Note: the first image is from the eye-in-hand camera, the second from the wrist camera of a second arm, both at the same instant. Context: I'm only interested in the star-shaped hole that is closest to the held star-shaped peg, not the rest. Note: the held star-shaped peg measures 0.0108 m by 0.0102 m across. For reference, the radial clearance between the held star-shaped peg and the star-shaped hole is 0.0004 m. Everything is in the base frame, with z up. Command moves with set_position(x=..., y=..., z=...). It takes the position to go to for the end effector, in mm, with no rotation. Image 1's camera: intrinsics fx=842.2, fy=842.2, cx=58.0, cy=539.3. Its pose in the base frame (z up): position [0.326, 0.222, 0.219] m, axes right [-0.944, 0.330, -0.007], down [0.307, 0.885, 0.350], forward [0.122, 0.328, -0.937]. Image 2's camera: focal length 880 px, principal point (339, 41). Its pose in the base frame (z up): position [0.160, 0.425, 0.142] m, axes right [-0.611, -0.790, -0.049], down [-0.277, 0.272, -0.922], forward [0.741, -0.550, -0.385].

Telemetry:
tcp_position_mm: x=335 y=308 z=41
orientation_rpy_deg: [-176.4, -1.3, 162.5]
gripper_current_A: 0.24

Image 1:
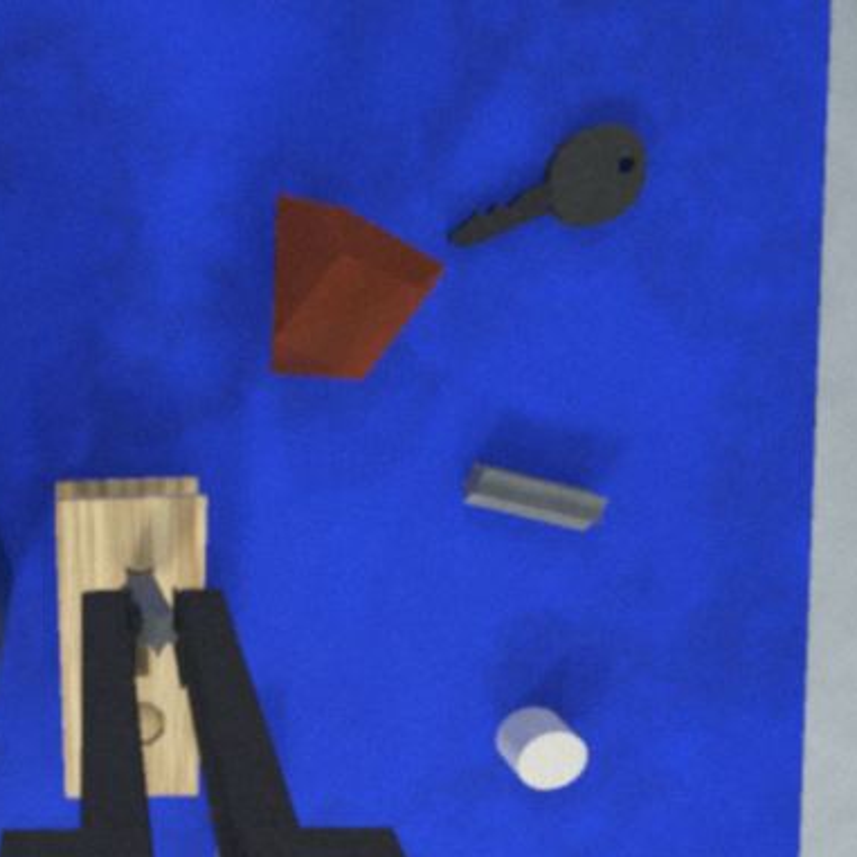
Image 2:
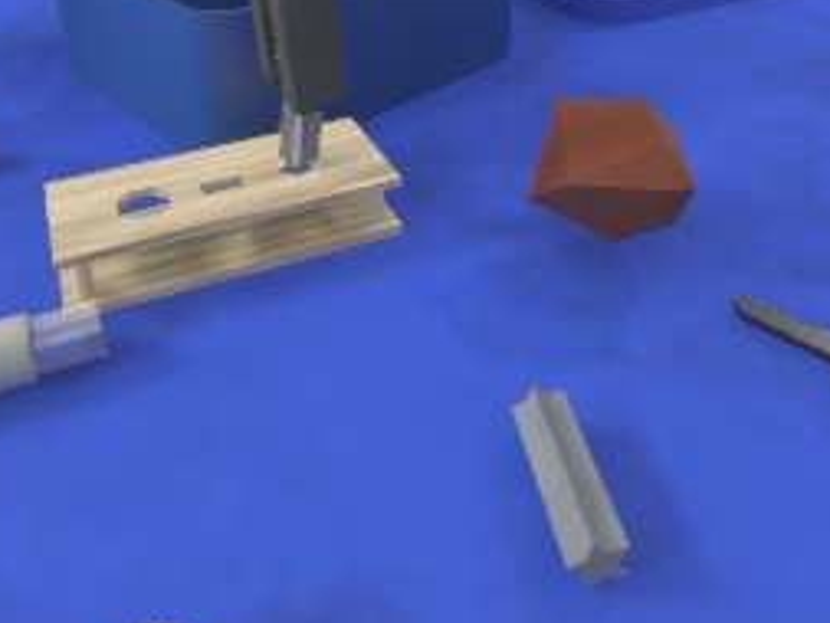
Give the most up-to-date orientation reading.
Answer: [-176.4, -1.3, 162.5]
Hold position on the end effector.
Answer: set_position(x=335, y=308, z=41)
